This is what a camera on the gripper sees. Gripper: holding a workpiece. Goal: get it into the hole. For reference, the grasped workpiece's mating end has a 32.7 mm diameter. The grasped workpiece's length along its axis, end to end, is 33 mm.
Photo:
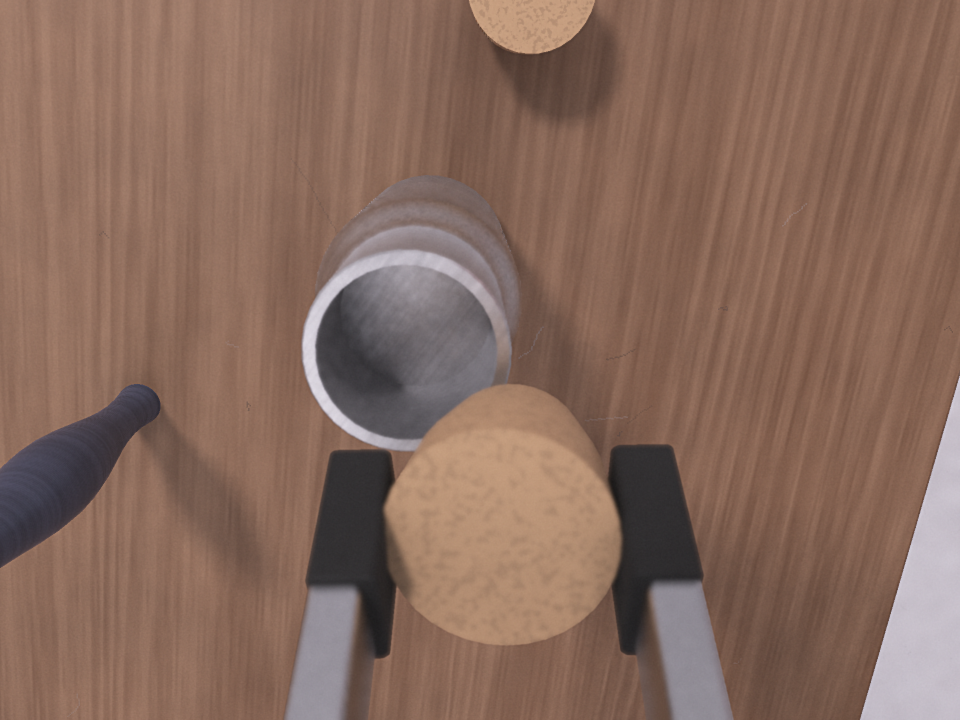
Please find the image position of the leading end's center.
(512, 453)
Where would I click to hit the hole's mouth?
(406, 354)
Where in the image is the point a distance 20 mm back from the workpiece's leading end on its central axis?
(505, 501)
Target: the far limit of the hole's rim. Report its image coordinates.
(407, 439)
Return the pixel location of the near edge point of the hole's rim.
(405, 264)
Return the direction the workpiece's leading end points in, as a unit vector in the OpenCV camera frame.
[0.09, -0.27, 0.96]
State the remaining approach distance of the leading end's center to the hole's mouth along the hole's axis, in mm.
6 mm
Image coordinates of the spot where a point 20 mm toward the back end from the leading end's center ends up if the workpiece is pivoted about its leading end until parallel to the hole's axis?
(520, 501)
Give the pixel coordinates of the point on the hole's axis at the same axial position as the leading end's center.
(404, 363)
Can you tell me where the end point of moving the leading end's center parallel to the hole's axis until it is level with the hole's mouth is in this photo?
(510, 441)
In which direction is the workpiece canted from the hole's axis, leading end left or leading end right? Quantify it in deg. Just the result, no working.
7° right
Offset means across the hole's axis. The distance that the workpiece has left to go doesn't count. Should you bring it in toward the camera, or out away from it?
In toward the camera
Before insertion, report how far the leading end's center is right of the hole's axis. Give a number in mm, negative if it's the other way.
+19
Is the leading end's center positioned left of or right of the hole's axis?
Right
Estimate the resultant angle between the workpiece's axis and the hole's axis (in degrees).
7
